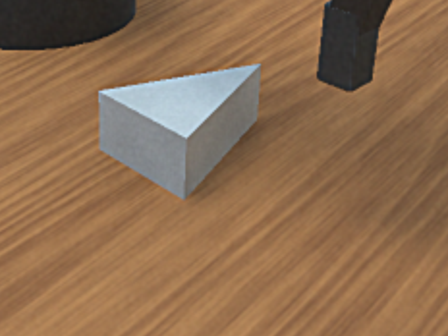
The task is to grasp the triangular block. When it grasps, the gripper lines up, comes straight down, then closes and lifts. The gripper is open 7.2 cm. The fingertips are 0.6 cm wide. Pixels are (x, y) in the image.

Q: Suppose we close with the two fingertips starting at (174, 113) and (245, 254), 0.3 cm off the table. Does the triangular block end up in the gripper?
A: Yes.
